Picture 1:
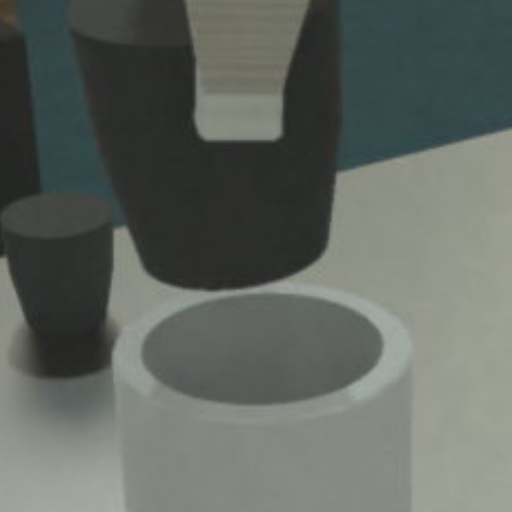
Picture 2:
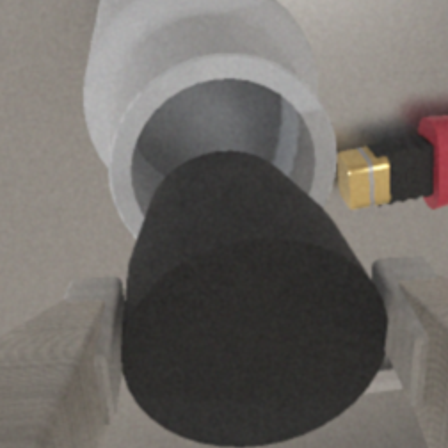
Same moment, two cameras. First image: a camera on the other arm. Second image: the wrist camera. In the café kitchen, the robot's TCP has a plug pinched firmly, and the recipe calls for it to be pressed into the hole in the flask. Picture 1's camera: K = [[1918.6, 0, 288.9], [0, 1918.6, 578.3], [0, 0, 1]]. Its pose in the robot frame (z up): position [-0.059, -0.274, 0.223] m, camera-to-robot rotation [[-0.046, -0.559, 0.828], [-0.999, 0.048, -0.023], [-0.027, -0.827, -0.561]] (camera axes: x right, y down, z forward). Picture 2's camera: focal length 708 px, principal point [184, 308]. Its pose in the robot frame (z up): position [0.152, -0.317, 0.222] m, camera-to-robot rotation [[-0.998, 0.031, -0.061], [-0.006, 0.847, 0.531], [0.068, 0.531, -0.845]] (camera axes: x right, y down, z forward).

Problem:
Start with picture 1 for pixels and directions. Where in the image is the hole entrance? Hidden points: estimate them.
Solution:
[262, 346]

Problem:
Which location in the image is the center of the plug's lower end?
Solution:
[234, 247]

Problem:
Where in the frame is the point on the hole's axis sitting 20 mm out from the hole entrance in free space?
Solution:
[255, 182]

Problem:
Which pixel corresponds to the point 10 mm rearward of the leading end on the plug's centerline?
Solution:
[223, 164]

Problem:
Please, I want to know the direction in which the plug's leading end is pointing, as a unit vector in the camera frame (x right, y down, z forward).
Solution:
[0.10, 0.82, 0.57]

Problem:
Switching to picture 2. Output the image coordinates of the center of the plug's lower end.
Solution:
[222, 222]

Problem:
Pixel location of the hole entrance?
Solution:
[223, 172]

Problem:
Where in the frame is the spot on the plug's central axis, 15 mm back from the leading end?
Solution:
[237, 283]

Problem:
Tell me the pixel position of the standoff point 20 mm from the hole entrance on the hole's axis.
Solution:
[241, 230]

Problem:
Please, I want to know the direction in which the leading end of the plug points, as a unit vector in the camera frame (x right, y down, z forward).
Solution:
[-0.08, -0.59, 0.80]

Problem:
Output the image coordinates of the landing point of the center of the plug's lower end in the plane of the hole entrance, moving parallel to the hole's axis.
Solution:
[214, 189]

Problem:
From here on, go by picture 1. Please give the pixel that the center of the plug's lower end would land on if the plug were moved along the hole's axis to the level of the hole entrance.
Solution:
[238, 341]

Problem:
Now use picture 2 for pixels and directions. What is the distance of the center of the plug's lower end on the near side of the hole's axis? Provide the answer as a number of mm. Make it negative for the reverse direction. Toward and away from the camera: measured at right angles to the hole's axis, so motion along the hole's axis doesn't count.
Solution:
-2

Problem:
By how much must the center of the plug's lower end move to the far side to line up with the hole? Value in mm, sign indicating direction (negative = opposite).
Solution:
-2

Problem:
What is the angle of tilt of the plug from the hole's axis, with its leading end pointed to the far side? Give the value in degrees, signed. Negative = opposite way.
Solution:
-4

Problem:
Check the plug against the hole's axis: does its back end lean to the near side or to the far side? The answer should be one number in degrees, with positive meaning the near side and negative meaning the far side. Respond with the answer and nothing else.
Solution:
-4

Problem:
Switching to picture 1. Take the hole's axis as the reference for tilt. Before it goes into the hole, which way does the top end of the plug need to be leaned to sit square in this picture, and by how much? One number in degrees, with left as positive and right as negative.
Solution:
-4°

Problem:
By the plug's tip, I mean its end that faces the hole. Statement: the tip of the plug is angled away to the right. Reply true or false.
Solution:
true
